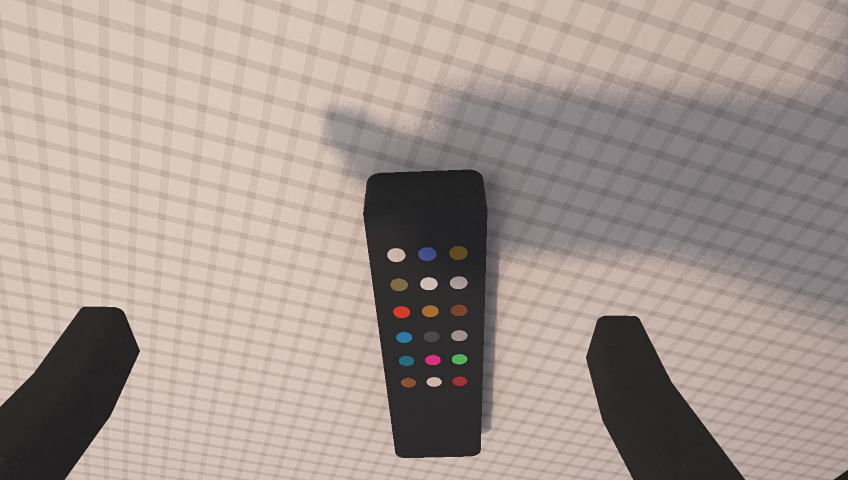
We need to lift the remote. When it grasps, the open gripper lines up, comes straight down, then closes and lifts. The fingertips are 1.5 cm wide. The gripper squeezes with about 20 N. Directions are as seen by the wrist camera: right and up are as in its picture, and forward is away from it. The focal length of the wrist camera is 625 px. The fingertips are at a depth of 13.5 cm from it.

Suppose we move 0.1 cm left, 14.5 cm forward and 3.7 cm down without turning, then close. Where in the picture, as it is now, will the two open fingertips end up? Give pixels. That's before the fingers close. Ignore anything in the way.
(282, 367) and (503, 370)

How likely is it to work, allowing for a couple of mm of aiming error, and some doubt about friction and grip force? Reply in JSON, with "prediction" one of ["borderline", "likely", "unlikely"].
{"prediction": "unlikely"}
